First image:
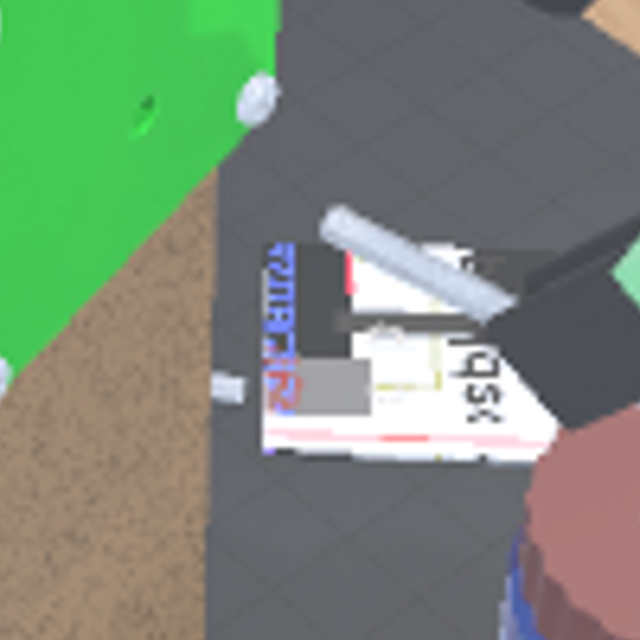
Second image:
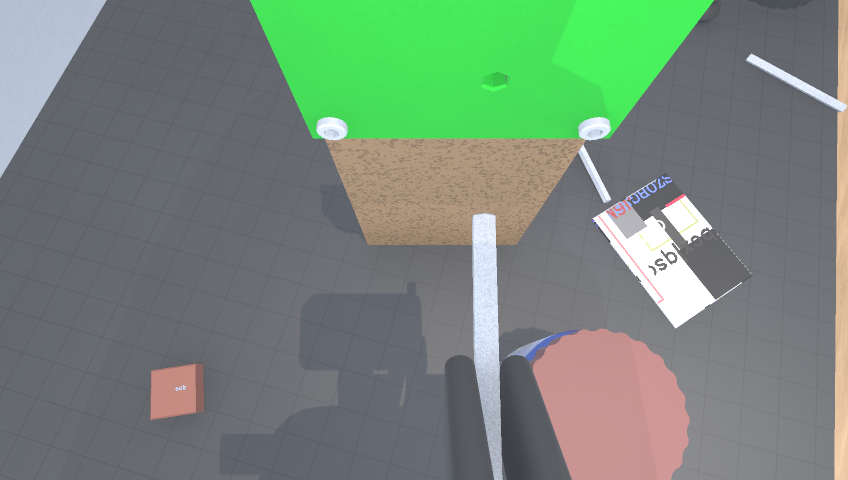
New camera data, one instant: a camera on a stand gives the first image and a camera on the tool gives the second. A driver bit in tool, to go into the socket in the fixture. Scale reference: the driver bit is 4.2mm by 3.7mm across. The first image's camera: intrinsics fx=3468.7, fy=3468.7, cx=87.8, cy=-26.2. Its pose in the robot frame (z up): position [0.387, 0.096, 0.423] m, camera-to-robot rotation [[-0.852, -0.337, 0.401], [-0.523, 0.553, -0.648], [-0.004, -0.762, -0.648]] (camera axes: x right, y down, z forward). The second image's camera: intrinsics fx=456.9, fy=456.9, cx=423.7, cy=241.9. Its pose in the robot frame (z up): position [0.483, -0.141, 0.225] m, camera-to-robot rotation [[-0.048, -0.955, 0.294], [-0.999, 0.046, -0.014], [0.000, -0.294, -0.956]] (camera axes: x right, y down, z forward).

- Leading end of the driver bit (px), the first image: [328, 220]
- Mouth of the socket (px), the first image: [145, 115]
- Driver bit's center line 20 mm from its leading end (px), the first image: [483, 302]
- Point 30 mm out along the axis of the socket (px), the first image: [369, 217]
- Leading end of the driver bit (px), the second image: [483, 216]
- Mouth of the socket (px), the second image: [495, 81]
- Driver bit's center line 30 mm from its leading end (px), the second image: [487, 404]
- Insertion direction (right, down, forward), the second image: [0.00, -0.96, 0.29]
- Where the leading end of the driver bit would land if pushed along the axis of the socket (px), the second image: [477, 80]
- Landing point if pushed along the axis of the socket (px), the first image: [129, 129]
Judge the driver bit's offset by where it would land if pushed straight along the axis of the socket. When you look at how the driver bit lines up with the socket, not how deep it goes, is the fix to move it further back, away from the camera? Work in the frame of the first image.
Yes
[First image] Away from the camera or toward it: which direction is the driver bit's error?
Toward the camera.
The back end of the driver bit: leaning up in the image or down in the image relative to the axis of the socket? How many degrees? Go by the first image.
Down, 3 degrees
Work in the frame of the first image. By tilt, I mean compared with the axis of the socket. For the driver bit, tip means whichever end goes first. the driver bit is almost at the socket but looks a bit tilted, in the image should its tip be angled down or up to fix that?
its tip should be angled down.
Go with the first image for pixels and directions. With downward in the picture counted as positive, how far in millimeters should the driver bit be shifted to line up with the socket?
-2 mm
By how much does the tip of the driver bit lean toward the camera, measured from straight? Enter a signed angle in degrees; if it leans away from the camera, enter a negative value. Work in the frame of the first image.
2°
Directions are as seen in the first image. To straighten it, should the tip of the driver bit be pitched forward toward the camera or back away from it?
The tip should be pitched back away from the camera.
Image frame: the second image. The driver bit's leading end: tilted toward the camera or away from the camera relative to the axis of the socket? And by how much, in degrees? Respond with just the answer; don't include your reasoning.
Toward, 3 degrees
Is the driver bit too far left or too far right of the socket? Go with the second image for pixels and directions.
left
